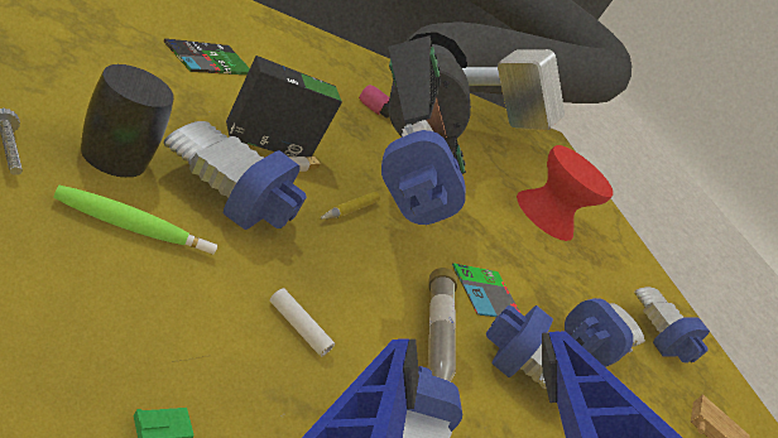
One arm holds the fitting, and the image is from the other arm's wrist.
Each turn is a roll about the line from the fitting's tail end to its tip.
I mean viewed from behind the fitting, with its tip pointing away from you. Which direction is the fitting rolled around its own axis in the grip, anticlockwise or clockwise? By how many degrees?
9.4° clockwise

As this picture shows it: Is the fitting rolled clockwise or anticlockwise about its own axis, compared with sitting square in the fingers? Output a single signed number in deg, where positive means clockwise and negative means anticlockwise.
-9.4
